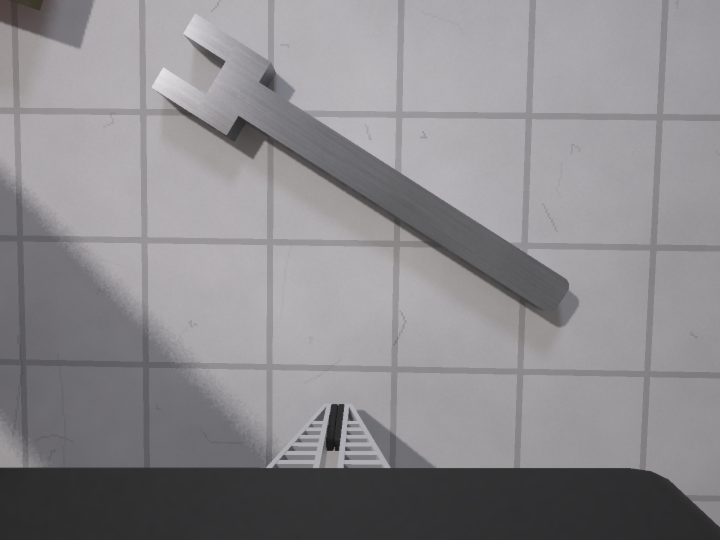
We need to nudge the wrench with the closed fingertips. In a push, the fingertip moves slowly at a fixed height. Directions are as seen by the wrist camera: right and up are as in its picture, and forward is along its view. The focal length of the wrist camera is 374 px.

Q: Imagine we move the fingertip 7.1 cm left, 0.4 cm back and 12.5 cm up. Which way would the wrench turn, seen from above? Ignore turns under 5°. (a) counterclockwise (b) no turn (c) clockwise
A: b

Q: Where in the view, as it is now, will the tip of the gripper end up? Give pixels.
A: [133, 54]

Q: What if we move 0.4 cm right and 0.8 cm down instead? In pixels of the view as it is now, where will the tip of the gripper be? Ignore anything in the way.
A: [350, 432]

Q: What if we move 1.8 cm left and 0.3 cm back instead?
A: [285, 412]

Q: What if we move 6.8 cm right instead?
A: [528, 409]
